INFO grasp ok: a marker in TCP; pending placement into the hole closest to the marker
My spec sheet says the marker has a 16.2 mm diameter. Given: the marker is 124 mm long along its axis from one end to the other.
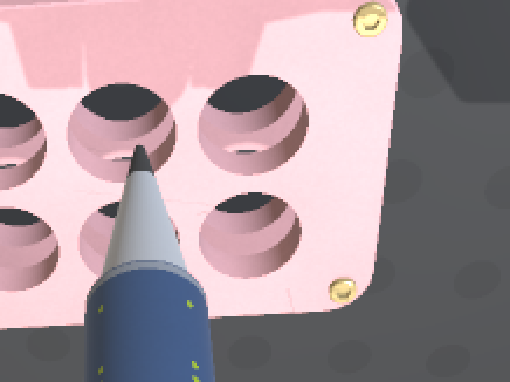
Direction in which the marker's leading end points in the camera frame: [0.00, -0.73, 0.68]
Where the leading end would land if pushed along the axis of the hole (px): (138, 116)
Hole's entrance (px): (121, 134)
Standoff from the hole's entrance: 10 mm
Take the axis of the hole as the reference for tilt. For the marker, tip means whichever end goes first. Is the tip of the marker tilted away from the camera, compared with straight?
No
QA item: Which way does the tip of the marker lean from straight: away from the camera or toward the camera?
The tip leans 2.5° toward the camera.
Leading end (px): (139, 149)
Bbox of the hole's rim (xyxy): [66, 83, 176, 182]
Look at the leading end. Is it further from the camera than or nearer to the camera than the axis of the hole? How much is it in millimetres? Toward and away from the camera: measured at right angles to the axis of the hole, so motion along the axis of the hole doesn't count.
Nearer, 3 mm
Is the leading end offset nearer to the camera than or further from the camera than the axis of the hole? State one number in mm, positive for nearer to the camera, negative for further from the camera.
3
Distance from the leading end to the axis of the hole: 4 mm
